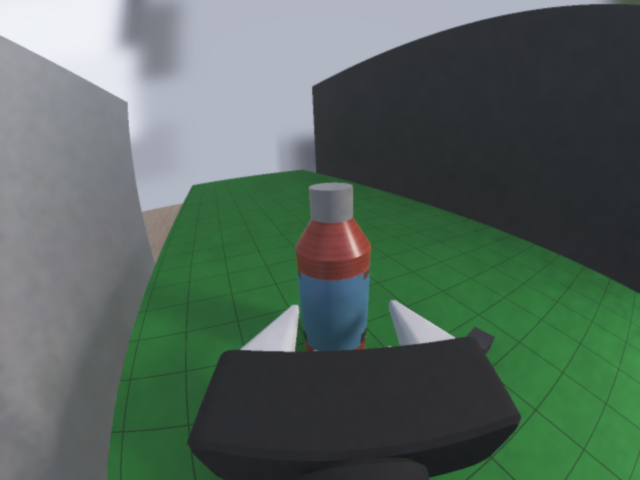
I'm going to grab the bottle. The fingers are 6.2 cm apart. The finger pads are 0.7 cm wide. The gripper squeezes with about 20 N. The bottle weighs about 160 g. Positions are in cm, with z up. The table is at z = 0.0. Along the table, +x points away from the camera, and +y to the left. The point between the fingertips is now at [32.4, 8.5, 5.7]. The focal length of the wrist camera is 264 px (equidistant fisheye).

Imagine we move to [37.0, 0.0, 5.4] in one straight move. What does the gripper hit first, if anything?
The bottle

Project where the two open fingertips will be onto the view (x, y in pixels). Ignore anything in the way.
[402, 273] and [464, 268]
